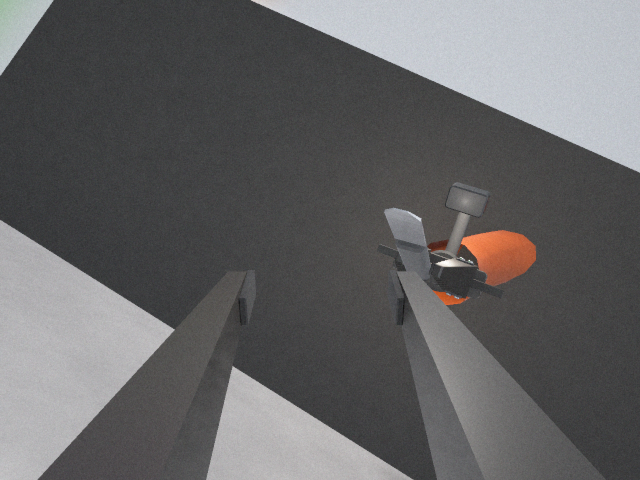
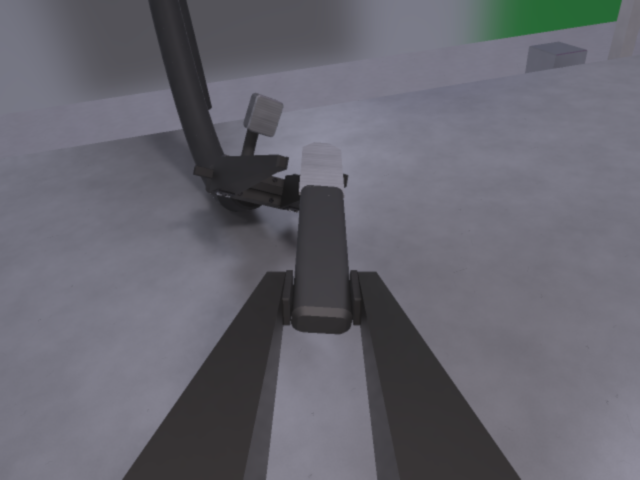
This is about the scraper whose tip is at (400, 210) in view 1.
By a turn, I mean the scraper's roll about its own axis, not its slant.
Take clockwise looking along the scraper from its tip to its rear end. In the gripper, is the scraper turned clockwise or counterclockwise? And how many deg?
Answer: counterclockwise, 5°
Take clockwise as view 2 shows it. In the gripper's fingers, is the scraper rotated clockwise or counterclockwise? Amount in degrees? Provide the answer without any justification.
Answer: clockwise, 5°
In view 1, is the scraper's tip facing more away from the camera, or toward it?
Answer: toward
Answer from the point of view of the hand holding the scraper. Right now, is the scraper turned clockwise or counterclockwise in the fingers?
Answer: clockwise
